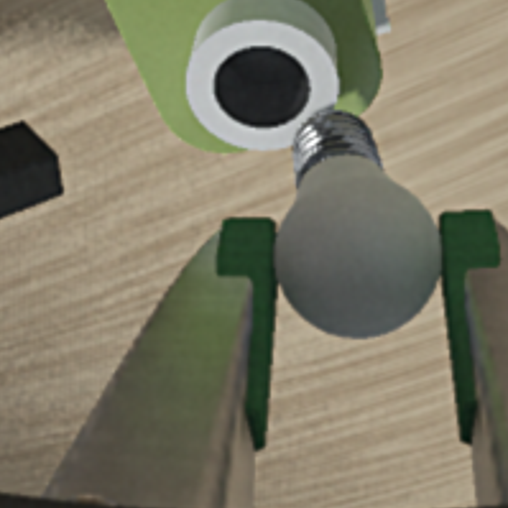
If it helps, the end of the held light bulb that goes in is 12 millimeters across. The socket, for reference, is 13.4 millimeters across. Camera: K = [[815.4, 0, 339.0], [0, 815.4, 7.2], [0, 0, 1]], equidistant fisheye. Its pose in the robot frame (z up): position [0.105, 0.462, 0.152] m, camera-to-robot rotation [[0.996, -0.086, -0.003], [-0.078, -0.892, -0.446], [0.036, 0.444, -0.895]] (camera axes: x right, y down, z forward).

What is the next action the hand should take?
Swing the held light bulb's tail end 5° left and 3° away from the camera, pivoting on its leading end. Shift the held light bulb 9.9 mm left and 8.6 mm toward the camera. Then guide it straight in.
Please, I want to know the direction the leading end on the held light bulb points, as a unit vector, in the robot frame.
[-0.10, -0.05, -0.99]
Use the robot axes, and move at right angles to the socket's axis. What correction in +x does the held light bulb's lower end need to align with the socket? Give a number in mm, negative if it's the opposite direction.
-8.8
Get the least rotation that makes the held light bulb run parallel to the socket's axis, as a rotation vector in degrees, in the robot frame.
[3, -6, 0]
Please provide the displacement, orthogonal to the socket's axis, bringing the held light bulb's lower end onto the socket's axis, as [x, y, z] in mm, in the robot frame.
[-8.8, 9.7, 0.0]
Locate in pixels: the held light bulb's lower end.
[332, 144]
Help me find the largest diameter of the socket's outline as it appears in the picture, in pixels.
98 px
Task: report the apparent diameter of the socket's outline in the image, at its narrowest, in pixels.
83 px
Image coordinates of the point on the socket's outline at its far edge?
[262, 128]
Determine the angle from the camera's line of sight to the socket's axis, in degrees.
32°
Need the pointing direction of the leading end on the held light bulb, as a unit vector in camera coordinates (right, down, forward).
[-0.13, -0.39, 0.91]
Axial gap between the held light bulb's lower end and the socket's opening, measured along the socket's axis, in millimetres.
0.7 mm
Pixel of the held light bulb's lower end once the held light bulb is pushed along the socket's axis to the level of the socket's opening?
[332, 141]
